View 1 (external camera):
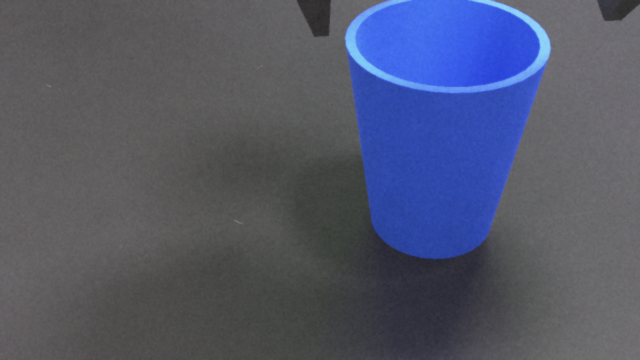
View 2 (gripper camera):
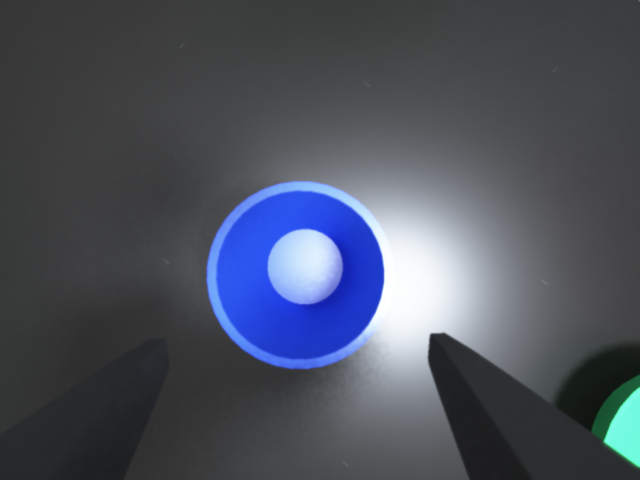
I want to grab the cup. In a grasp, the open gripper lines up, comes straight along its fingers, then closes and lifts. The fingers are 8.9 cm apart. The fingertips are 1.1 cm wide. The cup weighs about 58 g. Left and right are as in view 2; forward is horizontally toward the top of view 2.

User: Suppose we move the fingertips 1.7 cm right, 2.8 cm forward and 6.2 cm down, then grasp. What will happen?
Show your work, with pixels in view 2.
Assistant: Open fingertips: (246, 262) and (426, 259)
Their height above the table: 4.5 cm
Way in: a finger hits the cup at (227, 315).
Answer: A finger hits the cup on the way in.
